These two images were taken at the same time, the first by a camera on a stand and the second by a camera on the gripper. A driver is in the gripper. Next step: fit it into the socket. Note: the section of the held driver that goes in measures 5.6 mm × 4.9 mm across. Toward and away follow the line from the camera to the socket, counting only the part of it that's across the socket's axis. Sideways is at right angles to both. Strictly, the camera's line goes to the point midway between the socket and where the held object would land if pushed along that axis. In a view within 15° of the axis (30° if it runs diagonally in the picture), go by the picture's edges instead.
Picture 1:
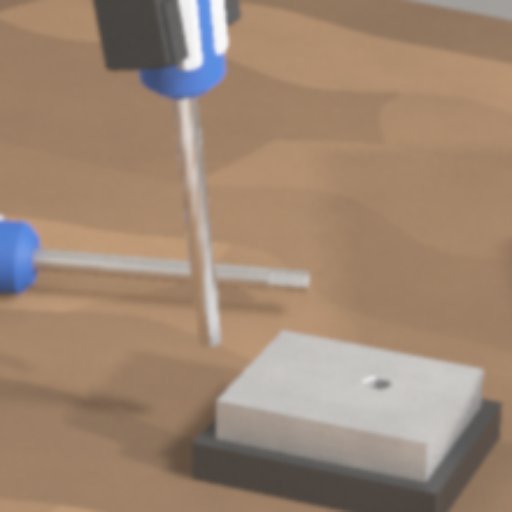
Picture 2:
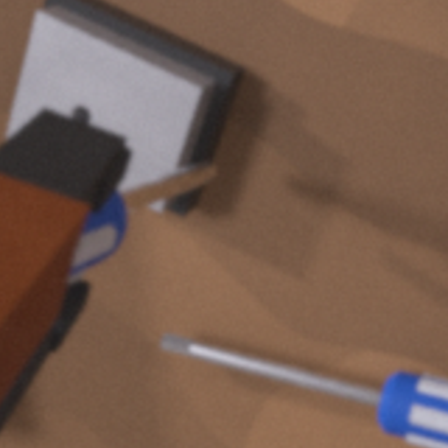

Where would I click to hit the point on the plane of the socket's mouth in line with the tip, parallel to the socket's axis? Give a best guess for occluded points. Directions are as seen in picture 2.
(213, 166)
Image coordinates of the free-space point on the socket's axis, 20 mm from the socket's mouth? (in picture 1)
(381, 304)
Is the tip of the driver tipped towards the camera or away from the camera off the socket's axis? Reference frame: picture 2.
away
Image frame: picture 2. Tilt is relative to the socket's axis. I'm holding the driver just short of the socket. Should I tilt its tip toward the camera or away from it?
Toward the camera.
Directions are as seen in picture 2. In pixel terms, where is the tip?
(207, 171)
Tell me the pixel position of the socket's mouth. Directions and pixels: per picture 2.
(81, 116)
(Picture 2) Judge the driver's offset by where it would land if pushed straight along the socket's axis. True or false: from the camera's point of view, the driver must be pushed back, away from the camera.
True
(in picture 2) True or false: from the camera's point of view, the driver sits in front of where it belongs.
True
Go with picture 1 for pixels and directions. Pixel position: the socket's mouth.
(377, 383)
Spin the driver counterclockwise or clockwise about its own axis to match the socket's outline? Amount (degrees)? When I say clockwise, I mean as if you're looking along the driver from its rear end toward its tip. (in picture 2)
Hard to tell from this view: probably between 6.0 deg clockwise and 26.0 deg counterclockwise. I'd look again from closer, or from another side.
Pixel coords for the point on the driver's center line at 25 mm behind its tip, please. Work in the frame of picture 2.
(174, 182)
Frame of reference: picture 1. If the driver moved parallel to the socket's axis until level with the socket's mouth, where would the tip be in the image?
(209, 357)
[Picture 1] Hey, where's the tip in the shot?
(209, 341)
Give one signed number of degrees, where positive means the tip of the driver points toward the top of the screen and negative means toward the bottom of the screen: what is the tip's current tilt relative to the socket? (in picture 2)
-7.4
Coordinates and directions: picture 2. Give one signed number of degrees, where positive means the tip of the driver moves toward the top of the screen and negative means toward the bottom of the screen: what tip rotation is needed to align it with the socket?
7.4
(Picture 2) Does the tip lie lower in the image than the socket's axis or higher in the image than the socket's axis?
lower
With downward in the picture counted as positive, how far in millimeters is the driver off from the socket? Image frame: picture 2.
+30.5 mm
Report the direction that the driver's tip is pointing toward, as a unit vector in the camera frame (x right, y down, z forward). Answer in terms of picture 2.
[0.10, -0.11, 0.99]
